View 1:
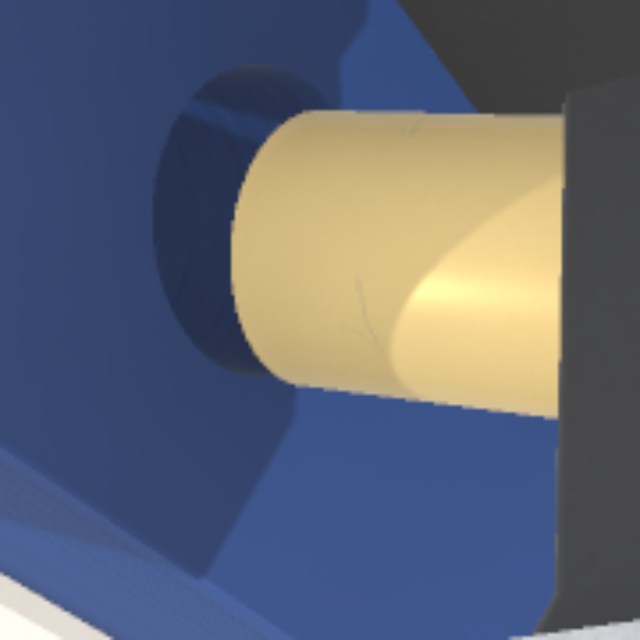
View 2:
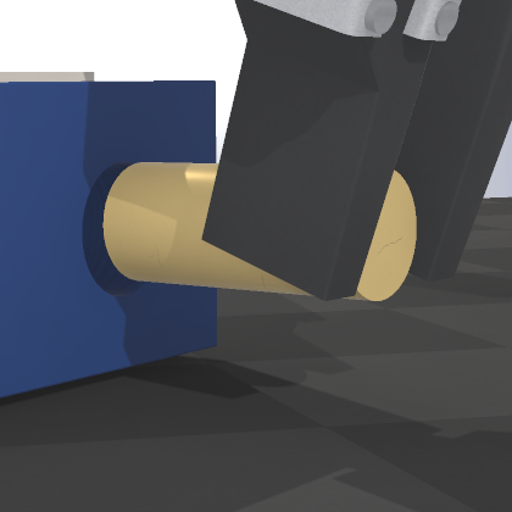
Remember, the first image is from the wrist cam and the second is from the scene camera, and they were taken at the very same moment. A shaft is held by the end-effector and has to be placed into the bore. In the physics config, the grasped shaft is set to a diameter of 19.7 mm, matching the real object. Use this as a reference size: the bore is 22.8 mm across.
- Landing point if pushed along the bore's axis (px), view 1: [268, 248]
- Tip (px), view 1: [319, 249]
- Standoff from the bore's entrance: 5 mm
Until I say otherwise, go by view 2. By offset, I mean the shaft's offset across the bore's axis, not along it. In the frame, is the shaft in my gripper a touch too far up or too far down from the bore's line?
up
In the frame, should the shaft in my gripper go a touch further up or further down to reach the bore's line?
down
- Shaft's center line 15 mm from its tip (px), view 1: [502, 263]
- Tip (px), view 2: [142, 221]
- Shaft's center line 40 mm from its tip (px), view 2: [346, 232]
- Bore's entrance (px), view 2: [123, 229]
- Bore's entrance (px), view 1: [267, 221]
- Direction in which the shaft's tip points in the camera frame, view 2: [-0.73, -0.10, 0.67]
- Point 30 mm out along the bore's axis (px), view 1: [629, 226]
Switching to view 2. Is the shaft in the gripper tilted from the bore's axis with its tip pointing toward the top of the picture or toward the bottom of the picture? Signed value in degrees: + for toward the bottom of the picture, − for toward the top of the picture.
-1
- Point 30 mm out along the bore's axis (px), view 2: [276, 236]
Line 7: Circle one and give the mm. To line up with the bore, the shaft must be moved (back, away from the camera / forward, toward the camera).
Back, away from the camera, 1 mm
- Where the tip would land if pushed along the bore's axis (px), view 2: [119, 220]
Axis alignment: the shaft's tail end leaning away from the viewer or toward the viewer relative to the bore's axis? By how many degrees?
Toward, 5 degrees
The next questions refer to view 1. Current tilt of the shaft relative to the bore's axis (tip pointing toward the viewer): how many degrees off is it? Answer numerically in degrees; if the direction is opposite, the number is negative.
+4
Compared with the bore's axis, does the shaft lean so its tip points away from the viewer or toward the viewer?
Toward
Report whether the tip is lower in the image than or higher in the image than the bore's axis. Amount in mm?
Lower, 2 mm
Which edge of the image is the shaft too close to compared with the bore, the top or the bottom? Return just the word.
bottom
